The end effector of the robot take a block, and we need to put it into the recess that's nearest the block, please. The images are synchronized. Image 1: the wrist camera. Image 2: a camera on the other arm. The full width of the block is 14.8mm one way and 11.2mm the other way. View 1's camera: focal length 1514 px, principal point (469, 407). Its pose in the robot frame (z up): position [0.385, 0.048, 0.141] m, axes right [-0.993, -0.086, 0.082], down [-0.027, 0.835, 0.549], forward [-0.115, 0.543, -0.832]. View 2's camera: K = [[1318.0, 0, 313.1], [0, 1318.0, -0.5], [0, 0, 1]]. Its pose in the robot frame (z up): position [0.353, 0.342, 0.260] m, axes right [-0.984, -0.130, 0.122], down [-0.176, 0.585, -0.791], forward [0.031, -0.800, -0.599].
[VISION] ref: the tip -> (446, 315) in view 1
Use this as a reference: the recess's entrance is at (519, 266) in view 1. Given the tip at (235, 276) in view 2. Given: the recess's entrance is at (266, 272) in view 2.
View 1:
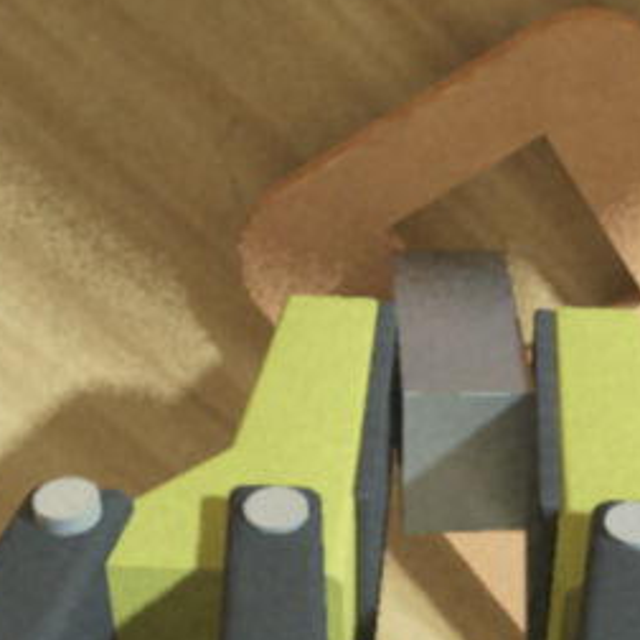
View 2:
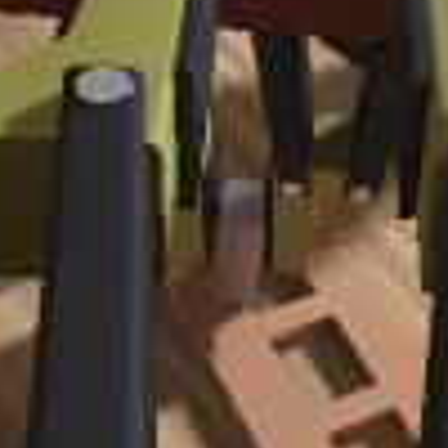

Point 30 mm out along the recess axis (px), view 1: (558, 433)
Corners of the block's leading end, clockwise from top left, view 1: (391, 250), (504, 249), (497, 376), (390, 378)
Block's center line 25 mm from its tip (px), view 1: (466, 458)
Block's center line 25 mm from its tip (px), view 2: (244, 206)
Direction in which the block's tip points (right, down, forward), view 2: [-0.12, 0.79, 0.60]
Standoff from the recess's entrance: 0.0020 m
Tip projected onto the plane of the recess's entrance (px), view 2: (235, 281)
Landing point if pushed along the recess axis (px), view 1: (444, 305)
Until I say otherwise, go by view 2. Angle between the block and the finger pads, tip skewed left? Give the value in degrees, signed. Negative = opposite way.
6
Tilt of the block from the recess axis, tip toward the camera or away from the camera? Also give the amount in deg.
0°
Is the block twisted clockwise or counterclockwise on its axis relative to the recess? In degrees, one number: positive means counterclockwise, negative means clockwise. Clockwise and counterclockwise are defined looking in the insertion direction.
-33
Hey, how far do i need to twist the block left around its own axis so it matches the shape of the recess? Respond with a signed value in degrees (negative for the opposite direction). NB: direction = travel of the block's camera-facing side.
-33
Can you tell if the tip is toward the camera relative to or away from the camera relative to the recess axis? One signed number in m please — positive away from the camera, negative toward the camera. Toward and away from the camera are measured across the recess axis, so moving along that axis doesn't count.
-0.0044
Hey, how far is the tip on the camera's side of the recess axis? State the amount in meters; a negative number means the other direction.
0.0044
